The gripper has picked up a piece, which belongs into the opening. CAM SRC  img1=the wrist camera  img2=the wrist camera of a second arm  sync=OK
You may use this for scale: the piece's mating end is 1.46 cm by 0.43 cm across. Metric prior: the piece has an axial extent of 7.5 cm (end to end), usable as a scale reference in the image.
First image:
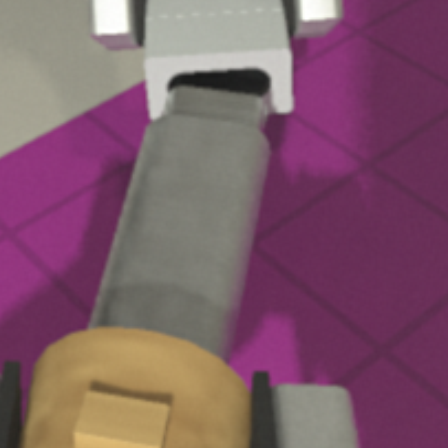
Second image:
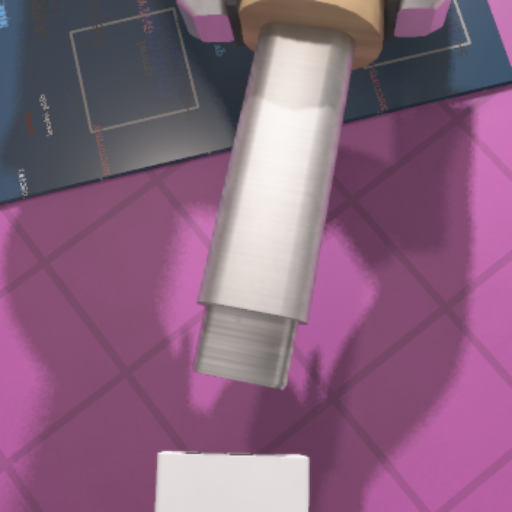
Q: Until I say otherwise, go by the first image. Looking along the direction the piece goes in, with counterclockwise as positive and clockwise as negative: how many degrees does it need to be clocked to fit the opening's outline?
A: 7°
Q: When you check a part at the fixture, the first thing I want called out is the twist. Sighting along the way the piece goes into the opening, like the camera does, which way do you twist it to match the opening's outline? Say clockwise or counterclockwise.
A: counterclockwise
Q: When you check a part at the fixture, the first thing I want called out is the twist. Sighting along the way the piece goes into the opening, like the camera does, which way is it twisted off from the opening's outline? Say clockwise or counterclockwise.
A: clockwise
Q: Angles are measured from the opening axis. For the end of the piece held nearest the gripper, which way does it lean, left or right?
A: left
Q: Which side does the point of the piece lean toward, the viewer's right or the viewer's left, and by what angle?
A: The viewer's right, 10°
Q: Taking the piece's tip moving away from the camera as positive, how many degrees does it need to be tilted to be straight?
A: -2°
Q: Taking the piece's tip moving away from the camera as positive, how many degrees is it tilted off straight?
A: 2°
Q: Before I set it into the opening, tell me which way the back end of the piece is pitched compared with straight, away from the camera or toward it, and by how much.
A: Toward the camera by 2°
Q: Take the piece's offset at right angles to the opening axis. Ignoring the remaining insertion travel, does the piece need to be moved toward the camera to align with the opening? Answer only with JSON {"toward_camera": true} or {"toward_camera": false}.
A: {"toward_camera": false}
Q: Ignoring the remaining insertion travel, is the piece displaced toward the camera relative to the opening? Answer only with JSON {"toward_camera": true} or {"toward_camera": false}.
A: {"toward_camera": true}
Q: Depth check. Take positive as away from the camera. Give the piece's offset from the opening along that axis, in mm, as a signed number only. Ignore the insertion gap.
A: -5.0
